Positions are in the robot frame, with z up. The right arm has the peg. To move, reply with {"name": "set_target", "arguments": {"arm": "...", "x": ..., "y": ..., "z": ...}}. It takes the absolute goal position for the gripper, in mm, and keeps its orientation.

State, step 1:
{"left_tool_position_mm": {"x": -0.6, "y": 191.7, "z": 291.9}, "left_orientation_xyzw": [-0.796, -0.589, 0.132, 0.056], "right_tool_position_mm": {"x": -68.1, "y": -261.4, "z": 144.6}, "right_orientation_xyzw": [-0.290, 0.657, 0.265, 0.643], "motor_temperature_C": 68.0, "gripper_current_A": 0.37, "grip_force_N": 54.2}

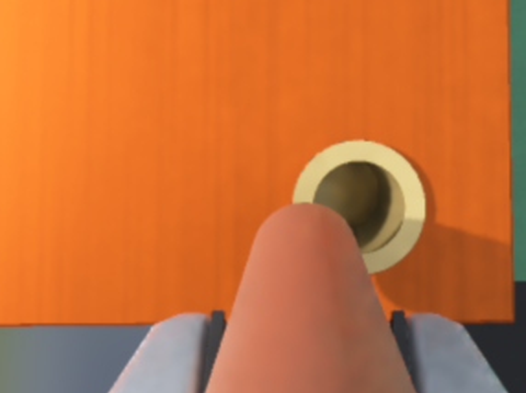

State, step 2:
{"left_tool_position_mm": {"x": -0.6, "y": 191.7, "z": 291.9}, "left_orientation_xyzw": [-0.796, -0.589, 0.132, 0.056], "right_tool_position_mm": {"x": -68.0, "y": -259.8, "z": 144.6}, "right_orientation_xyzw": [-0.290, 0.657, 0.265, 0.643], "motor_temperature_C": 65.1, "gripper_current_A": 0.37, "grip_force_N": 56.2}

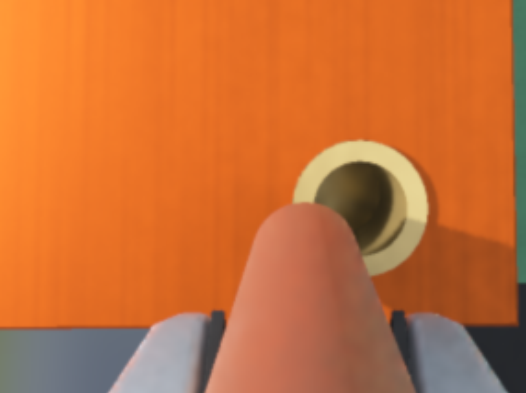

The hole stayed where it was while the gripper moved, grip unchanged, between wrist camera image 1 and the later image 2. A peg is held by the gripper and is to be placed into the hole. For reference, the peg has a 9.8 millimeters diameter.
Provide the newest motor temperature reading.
65.1 C
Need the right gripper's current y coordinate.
-259.8
